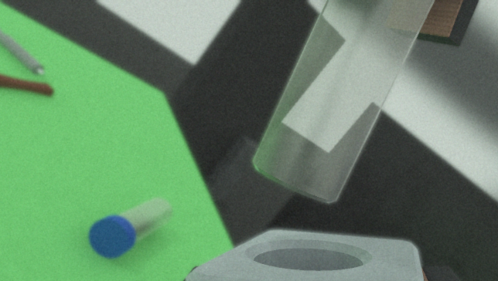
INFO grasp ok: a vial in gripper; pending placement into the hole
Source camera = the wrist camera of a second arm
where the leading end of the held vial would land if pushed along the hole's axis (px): (290, 248)
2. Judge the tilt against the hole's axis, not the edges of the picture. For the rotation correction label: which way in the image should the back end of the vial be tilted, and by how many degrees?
Left, 23°
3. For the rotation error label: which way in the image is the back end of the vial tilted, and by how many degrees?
Right, 23°
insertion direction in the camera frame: [-0.05, 1.00, 0.07]
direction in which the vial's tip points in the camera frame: [-0.43, 0.90, 0.10]
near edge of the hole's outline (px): (309, 267)
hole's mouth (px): (309, 252)
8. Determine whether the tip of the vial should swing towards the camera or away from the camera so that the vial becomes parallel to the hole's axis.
towards
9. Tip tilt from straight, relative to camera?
4° away from the camera.
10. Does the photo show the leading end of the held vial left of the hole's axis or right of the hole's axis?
left
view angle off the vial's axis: 82°
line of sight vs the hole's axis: 76°
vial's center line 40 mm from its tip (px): (373, 15)
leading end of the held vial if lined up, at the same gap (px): (312, 186)
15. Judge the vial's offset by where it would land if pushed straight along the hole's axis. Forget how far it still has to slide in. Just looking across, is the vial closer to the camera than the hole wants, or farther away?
farther away
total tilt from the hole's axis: 23°
